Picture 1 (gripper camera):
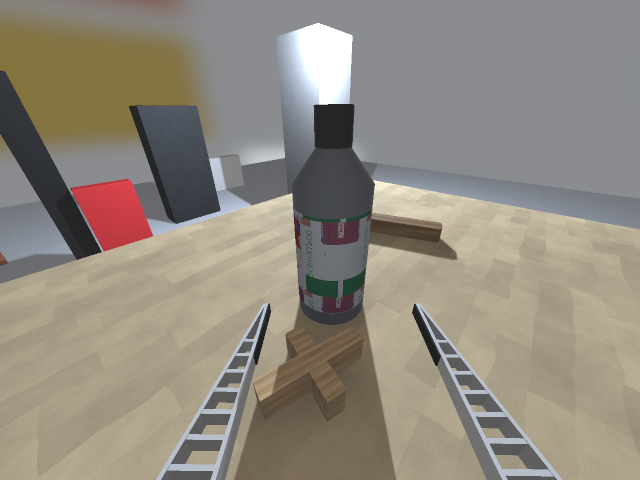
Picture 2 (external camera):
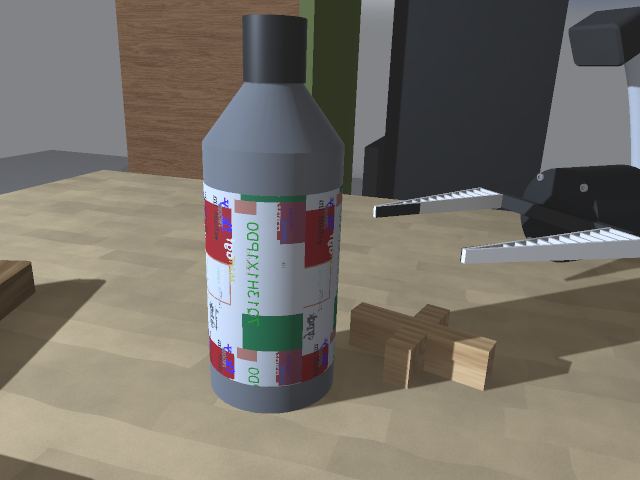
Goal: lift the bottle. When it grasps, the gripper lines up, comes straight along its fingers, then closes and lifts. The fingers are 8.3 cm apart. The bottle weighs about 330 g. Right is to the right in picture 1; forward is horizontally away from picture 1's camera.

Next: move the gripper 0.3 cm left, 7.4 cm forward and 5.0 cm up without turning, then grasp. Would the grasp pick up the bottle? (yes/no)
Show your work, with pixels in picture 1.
Open fingertips: (277, 188) and (387, 187)
Their height above the table: 12.2 cm
Way in: clear.
The fingers overlap it by 2.2 cm from their tips.
Width at the pads: 6.1 cm
Once gripped, the pads press on it about 20° from head-on.
Weight: about 330 g
Center of mass: (331, 239)
The pads can hold that.
Answer: yes
